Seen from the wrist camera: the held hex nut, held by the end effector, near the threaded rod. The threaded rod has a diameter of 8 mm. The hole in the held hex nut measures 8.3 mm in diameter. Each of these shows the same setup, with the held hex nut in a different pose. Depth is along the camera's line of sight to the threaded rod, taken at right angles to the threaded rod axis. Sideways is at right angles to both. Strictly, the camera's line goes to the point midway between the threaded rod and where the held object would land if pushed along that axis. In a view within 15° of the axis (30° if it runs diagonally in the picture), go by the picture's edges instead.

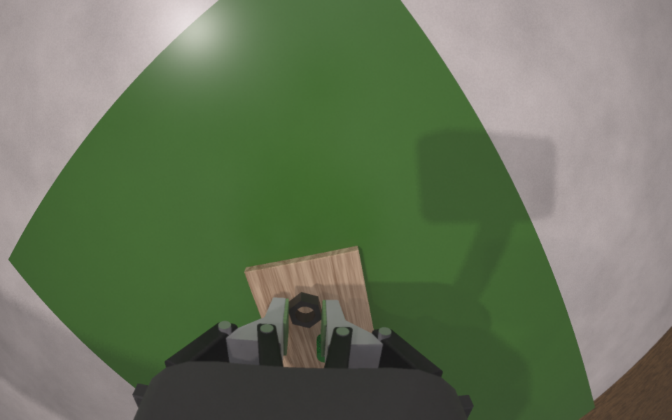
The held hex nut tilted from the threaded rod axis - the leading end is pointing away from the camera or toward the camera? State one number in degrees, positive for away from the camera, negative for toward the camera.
0

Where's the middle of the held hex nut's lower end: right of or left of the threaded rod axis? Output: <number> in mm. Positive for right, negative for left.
-8.5

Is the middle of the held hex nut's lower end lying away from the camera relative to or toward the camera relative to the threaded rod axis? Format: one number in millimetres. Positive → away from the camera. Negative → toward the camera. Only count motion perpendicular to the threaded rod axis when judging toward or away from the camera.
-31.8
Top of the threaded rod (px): (324,357)

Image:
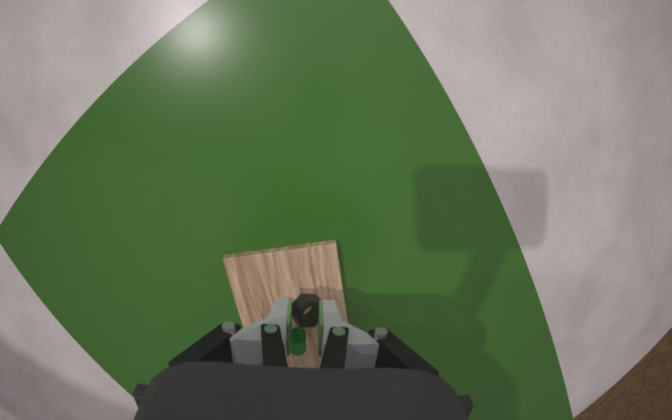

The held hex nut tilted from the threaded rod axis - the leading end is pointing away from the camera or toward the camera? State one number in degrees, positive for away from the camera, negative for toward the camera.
0

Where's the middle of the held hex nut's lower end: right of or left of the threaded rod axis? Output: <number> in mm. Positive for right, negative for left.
2.0

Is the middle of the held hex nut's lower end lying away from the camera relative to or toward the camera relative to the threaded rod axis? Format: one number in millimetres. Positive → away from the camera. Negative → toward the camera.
-28.2
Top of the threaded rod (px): (297,350)

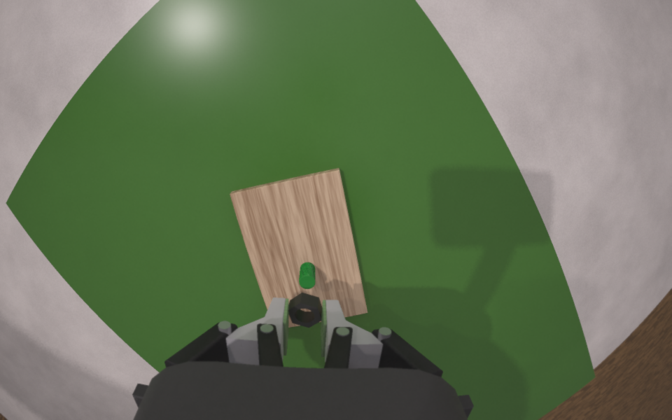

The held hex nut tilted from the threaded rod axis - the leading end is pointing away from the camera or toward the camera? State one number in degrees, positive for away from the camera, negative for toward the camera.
-9

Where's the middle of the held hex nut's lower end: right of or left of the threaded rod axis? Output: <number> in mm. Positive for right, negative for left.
0.0

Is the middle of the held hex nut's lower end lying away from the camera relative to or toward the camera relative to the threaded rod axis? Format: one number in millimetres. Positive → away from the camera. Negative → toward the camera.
0.1
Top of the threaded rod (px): (307,282)

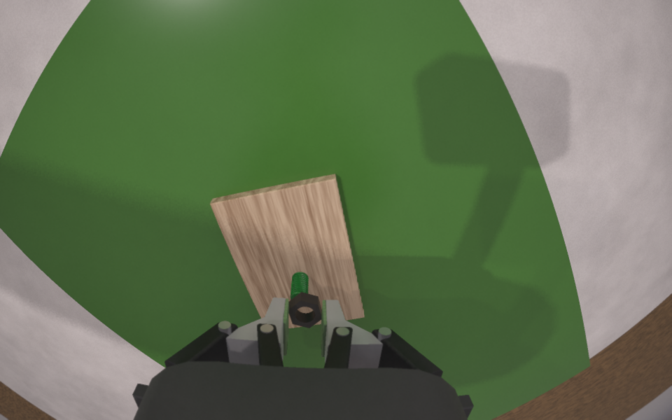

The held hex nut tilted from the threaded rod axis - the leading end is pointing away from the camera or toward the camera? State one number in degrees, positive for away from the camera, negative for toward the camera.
11

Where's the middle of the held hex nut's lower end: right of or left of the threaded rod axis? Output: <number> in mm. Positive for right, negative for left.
2.9
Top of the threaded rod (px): (299,299)

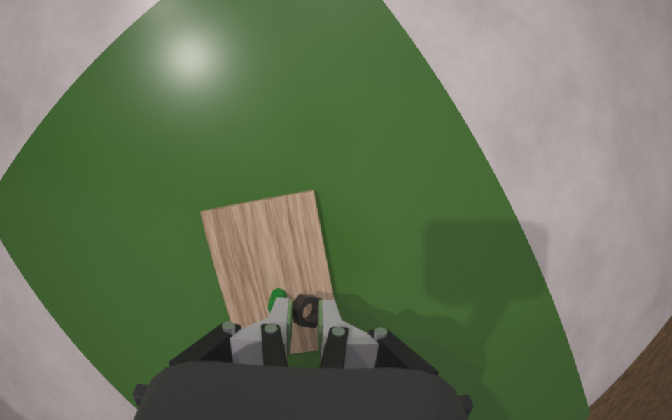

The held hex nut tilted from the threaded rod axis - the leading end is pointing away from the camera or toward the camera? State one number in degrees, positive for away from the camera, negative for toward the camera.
15

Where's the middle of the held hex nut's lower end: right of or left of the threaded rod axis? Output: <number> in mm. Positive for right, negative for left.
11.8

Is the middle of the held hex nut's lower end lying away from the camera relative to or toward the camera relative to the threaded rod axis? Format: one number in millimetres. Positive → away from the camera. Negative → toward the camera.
-3.7
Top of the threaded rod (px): (276,309)

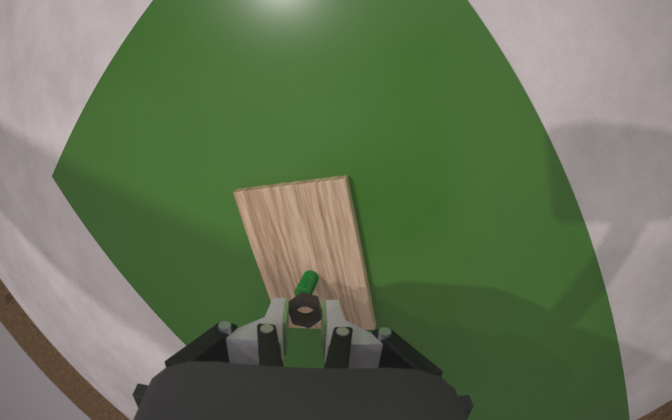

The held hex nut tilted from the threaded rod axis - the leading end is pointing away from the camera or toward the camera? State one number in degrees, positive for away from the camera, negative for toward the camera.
12

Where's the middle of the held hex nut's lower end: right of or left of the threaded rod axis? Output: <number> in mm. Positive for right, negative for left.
3.3
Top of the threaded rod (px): (302,294)

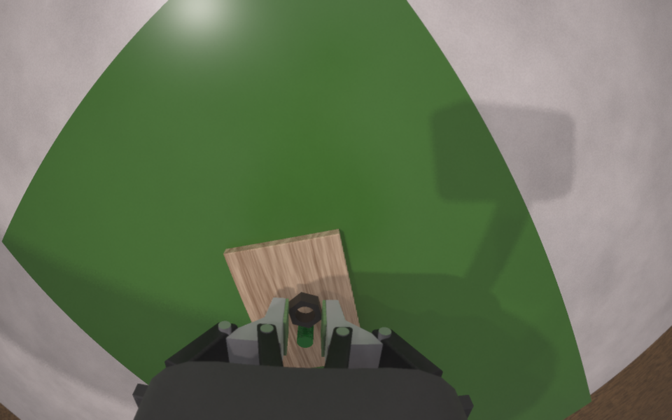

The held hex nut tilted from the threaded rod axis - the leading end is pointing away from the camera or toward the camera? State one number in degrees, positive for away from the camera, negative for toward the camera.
4

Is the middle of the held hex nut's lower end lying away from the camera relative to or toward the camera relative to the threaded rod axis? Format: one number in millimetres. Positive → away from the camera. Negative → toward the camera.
-23.7
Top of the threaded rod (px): (304,342)

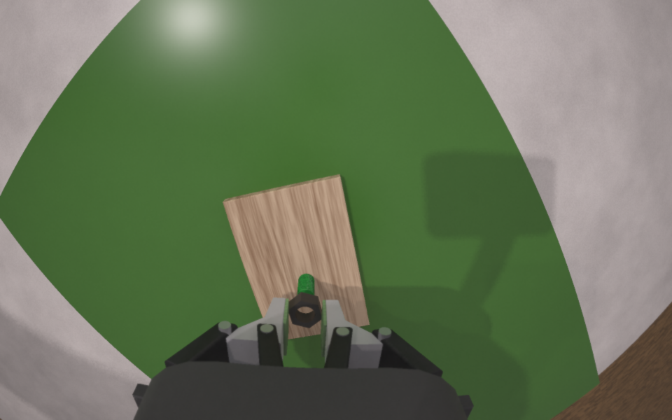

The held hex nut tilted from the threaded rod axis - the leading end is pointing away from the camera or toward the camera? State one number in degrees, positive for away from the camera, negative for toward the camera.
0

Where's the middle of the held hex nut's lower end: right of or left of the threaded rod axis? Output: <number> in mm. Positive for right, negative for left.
0.0

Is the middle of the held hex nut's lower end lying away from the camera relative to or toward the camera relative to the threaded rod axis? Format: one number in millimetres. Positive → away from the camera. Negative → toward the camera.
0.0
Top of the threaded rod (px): (305,296)
